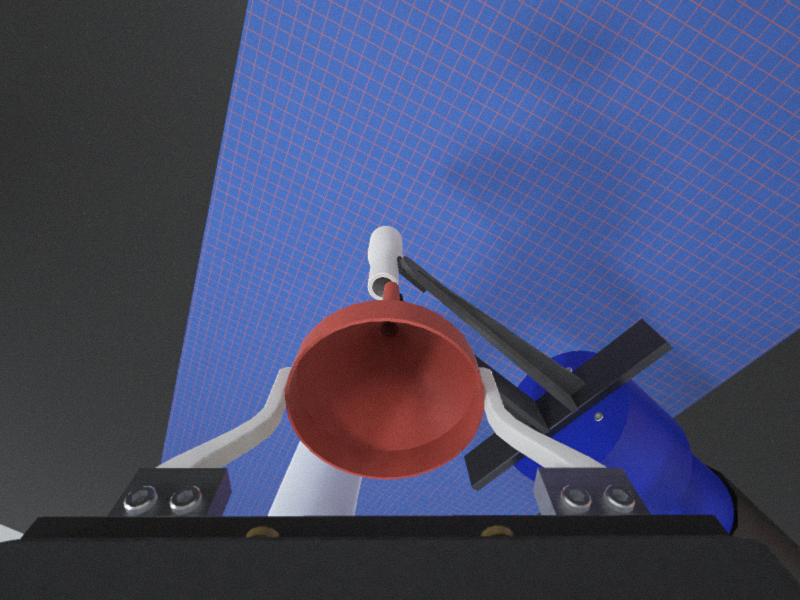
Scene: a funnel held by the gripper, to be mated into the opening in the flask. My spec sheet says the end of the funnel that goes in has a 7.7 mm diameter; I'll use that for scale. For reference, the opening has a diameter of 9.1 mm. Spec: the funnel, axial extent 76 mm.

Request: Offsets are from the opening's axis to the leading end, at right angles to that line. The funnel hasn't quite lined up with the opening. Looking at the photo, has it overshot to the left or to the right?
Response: It has overshot to the right.
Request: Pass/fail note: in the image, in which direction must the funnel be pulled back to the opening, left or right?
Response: Left
